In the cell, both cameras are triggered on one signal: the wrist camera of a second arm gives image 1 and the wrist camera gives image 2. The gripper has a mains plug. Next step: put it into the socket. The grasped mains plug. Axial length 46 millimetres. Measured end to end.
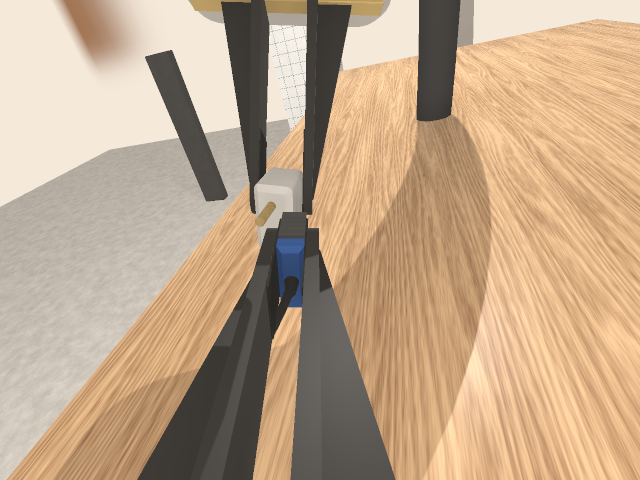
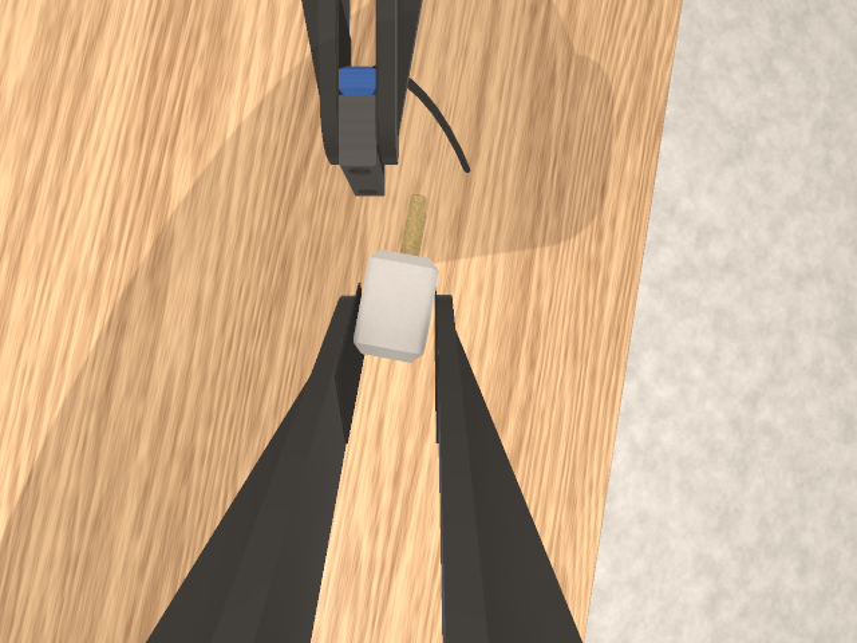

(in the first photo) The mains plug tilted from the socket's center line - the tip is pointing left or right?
Left
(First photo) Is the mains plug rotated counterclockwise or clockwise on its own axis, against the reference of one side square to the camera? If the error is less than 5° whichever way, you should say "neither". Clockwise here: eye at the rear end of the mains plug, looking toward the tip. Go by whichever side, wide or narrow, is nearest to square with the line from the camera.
Clockwise
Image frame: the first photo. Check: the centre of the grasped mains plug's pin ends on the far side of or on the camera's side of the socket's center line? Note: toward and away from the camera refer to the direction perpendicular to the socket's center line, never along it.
Far side
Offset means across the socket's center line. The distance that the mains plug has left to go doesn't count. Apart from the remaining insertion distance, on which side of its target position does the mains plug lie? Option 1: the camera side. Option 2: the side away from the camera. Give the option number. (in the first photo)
2
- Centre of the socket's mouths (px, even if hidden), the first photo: (296, 241)
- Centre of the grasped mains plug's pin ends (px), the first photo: (260, 241)
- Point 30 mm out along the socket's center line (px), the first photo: (299, 209)
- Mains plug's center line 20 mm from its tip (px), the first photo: (274, 220)
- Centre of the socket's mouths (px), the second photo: (364, 182)
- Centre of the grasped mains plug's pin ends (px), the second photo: (419, 204)
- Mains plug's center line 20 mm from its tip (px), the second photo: (407, 269)
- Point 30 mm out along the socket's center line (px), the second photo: (364, 284)
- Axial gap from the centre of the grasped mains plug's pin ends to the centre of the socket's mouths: 5.6 mm
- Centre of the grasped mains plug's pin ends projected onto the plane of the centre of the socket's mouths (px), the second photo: (419, 186)
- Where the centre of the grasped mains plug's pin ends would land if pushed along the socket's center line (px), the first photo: (259, 248)
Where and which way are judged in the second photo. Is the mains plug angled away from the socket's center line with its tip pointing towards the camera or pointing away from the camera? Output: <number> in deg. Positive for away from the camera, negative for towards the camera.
-1
